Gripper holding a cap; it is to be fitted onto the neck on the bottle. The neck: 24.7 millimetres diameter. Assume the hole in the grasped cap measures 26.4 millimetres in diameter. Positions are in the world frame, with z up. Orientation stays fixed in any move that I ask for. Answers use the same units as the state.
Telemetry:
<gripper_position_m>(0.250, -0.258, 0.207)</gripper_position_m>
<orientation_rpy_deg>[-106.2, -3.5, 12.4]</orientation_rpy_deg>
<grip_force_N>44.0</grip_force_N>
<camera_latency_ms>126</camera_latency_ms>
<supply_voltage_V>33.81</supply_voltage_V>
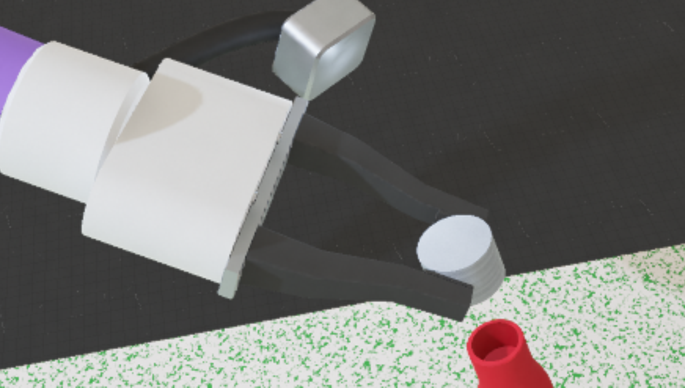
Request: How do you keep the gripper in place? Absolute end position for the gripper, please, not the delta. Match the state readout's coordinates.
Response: (0.250, -0.258, 0.207)
